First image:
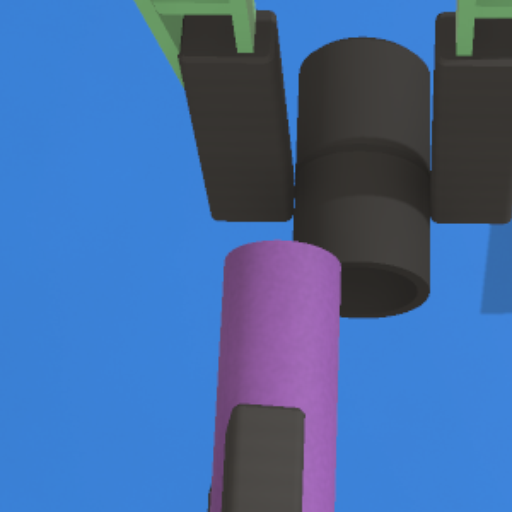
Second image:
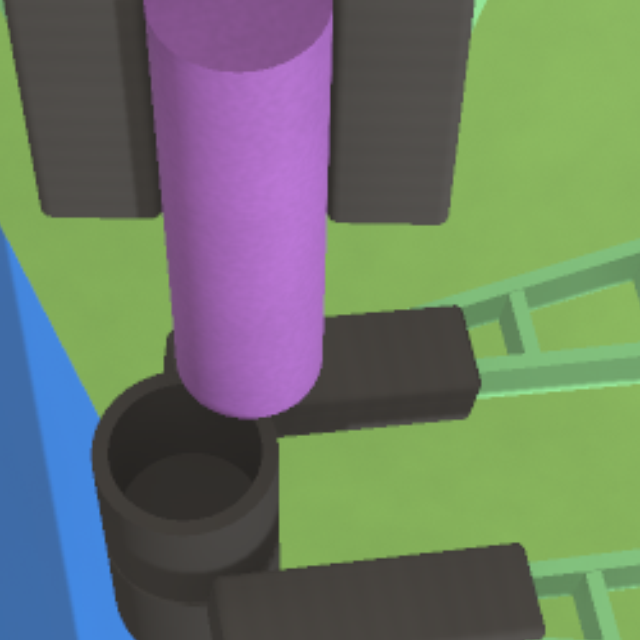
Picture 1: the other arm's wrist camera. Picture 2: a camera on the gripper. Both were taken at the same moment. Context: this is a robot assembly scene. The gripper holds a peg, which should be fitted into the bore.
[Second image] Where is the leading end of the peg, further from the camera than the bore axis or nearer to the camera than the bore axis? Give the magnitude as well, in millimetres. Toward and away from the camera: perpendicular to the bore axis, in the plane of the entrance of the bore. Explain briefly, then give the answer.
The second image: tip at [249, 354], bore at [185, 451]
The first image: tip at [282, 265], bore at [360, 291]
Let g be the gap along the axis, d the offset away from the second image's camera, and s the offset to the right in the second image
s ≈ 6.8 mm
In the second image it looks 9.0 mm out along the axis: 0.47 g + 0.88 d - 0.03 s = 9.0
In the first image it looks -3.0 mm out along the axis: 0.91 g - 0.03 d - 0.41 s = -3.0
Solving: g = 0.1 mm, d = 10.4 mm
=> further, 10.4 mm
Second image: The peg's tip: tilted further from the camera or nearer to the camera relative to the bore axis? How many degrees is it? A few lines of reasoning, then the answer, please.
If it were straight, the peg would be seen about 30° from end-on
It's seen about 31° from end-on
Its back end leans 31 - 30 = 1° further from the camera, so its tip points nearer to the camera
=> nearer, 1°
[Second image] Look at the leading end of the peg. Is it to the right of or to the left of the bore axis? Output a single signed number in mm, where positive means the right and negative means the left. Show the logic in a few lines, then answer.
Tip at [249, 354], bore at [185, 451]
Gap along the axis ≈ 0.2 mm
Pushed straight in, it lands at [249, 355]
Its miss has a component of 69.6 px to the right
Scale that way ≈ 10.21 px/mm
Offset = 69.6 / 10.21 = 6.8 mm
=> 6.8
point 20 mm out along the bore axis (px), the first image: [357, 436]
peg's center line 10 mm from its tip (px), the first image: [279, 339]
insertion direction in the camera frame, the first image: [0.00, -0.94, 0.34]
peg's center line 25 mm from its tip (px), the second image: [245, 210]
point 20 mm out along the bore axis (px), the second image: [175, 345]
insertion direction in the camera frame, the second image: [-0.02, 0.47, 0.88]
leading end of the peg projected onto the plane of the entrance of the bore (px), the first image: [282, 264]
